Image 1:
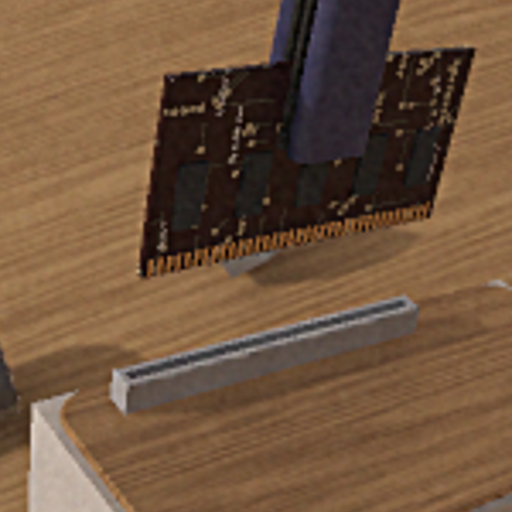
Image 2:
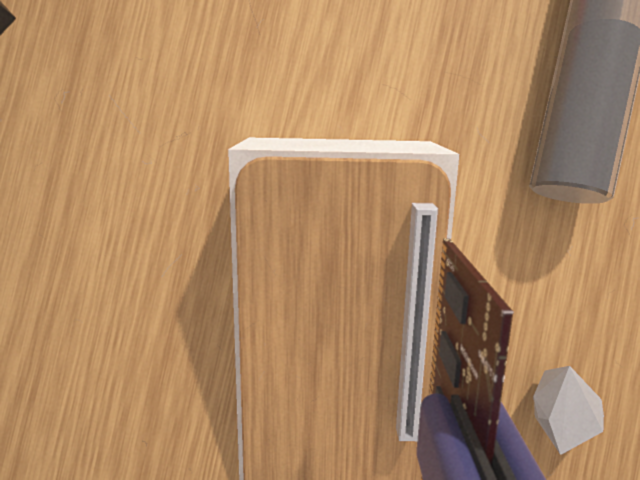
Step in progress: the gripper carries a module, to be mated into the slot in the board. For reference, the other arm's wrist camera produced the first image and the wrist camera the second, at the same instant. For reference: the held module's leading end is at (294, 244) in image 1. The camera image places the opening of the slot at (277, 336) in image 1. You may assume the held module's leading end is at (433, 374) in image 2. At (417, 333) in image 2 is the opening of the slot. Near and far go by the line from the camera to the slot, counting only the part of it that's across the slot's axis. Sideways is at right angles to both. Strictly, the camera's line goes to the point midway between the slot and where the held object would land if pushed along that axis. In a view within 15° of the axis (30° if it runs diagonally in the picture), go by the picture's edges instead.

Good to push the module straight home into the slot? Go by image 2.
Yes. It's lined up and straight, so push it straight in.
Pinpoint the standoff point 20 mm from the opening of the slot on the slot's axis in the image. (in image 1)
(293, 255)
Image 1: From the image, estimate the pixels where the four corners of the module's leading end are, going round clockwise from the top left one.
(144, 273), (420, 216), (424, 219), (148, 278)
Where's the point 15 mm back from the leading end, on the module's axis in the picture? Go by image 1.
(308, 178)
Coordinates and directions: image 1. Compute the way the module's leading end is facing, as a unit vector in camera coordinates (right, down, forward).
[-0.25, 0.79, 0.55]
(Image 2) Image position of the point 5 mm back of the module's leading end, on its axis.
(437, 385)
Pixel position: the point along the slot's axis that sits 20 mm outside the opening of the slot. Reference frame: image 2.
(431, 369)
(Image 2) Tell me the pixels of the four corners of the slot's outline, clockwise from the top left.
(422, 216), (431, 217), (412, 435), (404, 435)
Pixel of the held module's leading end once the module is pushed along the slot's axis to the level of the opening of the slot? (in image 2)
(417, 332)
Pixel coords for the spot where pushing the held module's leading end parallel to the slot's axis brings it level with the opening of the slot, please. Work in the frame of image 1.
(276, 336)
